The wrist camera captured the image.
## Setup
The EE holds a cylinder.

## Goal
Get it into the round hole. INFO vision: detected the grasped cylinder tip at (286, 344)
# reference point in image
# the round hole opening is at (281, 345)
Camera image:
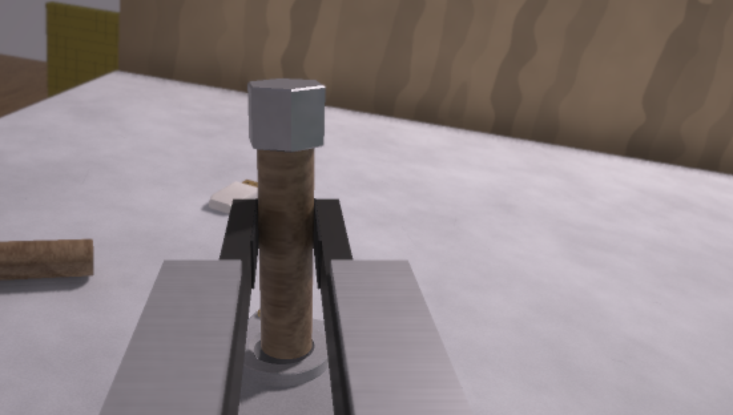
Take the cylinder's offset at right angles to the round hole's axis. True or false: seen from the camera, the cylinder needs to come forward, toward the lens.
False

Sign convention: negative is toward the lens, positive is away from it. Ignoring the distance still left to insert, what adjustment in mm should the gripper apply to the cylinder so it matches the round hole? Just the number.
3.7

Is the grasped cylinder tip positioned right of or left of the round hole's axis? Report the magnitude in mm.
1.6 mm right

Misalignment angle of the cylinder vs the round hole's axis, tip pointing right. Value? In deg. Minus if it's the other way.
0

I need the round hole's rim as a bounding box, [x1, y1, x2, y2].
[253, 330, 309, 361]

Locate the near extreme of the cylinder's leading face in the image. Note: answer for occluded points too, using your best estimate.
(286, 359)

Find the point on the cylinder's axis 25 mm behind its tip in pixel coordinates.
(286, 272)

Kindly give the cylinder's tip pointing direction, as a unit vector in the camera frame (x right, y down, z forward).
[0.00, 0.93, 0.36]

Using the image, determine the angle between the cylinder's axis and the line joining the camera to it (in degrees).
58

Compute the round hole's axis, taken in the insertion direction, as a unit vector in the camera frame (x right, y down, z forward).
[0.00, 0.93, 0.36]

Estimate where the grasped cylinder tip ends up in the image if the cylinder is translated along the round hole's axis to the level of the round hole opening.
(286, 351)
